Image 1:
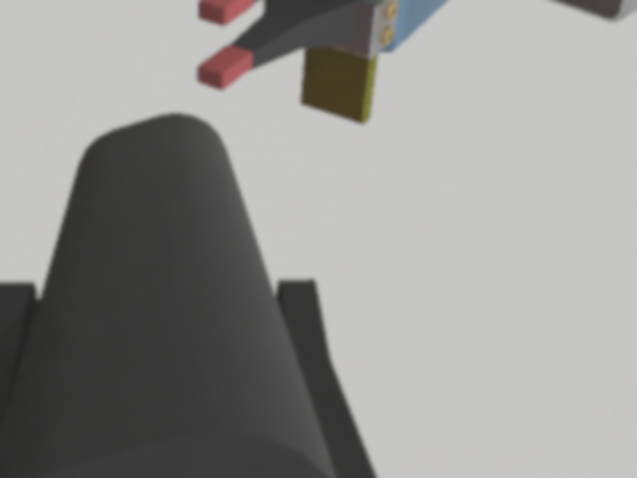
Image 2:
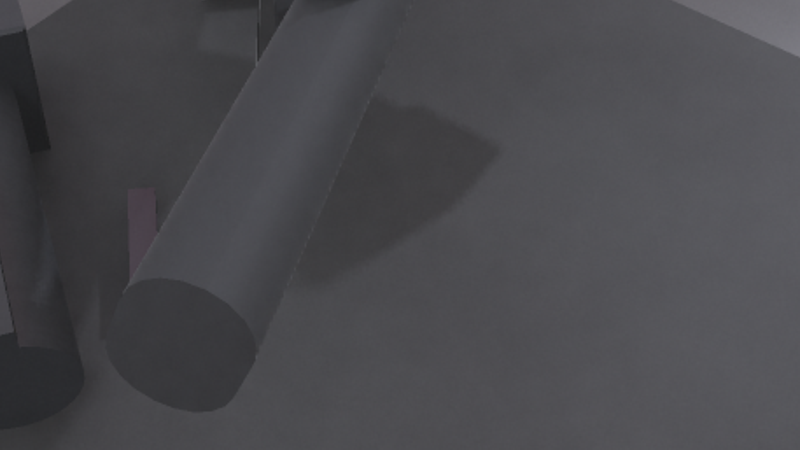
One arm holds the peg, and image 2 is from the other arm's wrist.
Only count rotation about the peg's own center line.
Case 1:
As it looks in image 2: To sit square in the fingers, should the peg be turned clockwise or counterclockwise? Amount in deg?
16.6° counterclockwise
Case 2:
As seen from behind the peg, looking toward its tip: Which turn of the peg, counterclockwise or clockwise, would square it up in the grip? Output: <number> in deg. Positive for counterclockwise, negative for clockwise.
-16.6
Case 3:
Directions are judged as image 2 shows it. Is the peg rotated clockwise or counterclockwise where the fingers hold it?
clockwise
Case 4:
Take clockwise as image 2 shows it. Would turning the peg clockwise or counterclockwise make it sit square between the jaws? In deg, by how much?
16.6° counterclockwise
